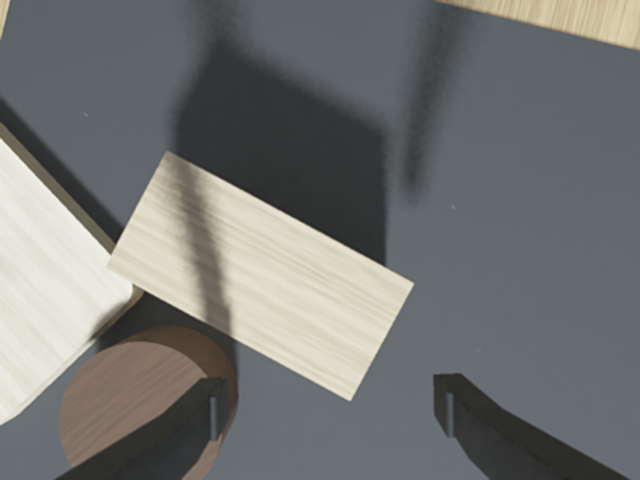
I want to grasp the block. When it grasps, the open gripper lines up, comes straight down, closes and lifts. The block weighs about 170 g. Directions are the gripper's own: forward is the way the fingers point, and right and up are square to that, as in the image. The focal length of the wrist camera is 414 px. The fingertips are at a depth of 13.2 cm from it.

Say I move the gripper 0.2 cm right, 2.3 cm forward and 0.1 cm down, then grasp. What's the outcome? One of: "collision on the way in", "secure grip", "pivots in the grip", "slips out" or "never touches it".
slips out

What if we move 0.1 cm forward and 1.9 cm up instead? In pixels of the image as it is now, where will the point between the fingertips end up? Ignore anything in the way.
[329, 335]

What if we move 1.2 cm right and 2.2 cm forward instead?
[362, 372]

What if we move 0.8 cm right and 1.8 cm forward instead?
[351, 376]

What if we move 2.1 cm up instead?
[329, 329]

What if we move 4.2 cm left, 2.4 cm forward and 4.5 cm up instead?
[217, 254]

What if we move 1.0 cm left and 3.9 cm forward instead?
[306, 360]

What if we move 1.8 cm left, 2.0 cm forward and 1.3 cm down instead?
[281, 411]

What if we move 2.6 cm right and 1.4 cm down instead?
[413, 436]
